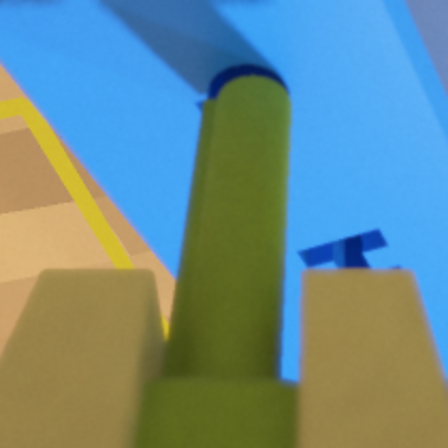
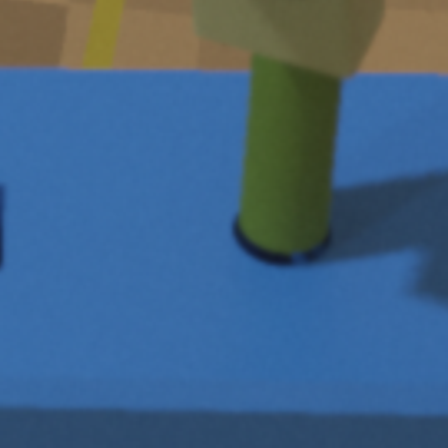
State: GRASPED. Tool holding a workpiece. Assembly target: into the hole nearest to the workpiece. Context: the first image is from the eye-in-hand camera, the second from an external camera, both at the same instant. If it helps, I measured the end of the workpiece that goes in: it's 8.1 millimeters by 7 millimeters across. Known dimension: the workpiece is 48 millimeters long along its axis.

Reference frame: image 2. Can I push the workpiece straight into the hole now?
Not yet. Tilt the workpiece's back end 2 degrees to the left, pivoting on its tip. Roll it 23 degrees anticlockwise, as seen from its back end. Shift the workpiece 0.7 mm further from the camera. Then slide it straight in.
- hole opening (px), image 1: (248, 96)
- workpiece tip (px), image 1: (254, 106)
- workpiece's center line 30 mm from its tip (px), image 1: (230, 377)
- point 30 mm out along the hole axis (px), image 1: (226, 368)
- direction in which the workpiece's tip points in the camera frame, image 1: [0.01, -0.64, 0.77]
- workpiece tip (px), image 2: (283, 220)
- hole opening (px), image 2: (282, 230)
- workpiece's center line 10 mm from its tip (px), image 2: (292, 120)
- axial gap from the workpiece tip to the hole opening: 1.7 mm
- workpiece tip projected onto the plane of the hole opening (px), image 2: (282, 237)
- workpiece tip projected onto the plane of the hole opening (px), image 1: (255, 94)

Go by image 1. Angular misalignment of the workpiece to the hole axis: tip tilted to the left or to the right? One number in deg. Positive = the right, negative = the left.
1
